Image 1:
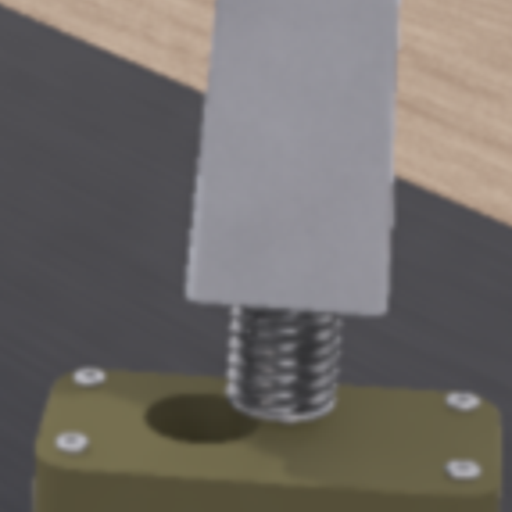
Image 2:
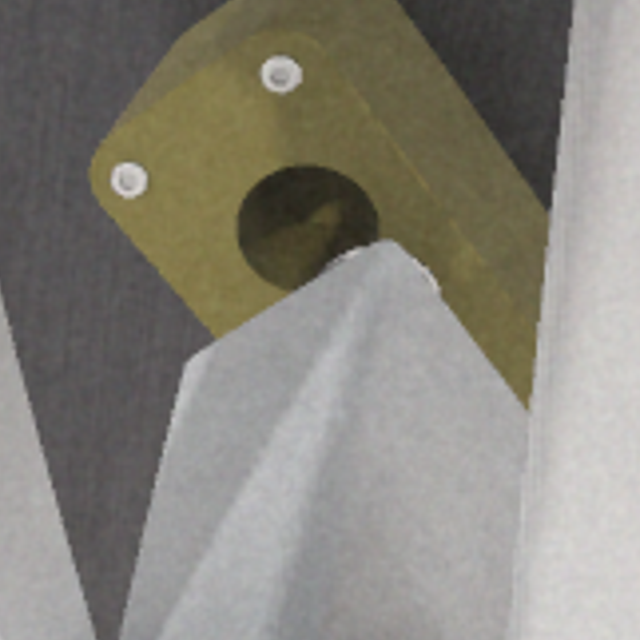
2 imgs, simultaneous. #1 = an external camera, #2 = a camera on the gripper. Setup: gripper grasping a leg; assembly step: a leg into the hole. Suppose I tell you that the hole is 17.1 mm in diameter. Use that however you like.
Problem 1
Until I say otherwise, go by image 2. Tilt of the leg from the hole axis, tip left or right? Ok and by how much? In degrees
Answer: 1° left
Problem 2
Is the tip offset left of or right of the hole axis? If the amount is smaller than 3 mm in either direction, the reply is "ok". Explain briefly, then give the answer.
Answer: Tip at [376, 301], hole at [307, 231]
Gap along the axis ≈ 2.5 mm
Pushed straight in, it lands at [378, 292]
Its miss has a component of 84.1 px right
Scale that way ≈ 8.44 px/mm
Offset = 84.1 / 8.44 = 10.0 mm
Answer: Right
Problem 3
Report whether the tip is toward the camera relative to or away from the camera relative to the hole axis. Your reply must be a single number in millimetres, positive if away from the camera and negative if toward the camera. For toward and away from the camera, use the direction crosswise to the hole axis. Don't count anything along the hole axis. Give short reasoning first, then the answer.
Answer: Image 2: tip at [376, 301], hole at [307, 231]
Image 1: tip at [280, 401], hole at [202, 418]
Let g be the gap along the axis, d the offset away from image 2's camera, and s the offset to the right in image 2
s ≈ 10.0 mm
In image 2 it looks 5.6 mm out along the axis: 0.43 g + 0.9 d - 0.06 s = 5.6
In image 1 it looks 2.9 mm out along the axis: 0.9 g - 0.35 d + 0.27 s = 2.9
Solving: g = 2.4 mm, d = 5.7 mm
Answer: 5.7
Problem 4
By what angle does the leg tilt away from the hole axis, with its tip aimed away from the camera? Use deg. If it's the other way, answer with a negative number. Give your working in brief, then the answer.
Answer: If it were straight, the leg would be seen about 27° from end-on
It's seen about 29° from end-on
Its rear end leans 29 - 27 = 2° away from the camera, so its tip points toward the camera
Answer: -2
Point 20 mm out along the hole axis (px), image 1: [206, 294]
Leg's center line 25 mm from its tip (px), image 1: [291, 246]
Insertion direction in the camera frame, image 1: [0.04, 0.91, 0.41]
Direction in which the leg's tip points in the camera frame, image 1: [0.02, 0.91, 0.42]
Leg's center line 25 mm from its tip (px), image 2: [356, 413]
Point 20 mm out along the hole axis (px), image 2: [282, 307]
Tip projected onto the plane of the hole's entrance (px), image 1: [280, 416]
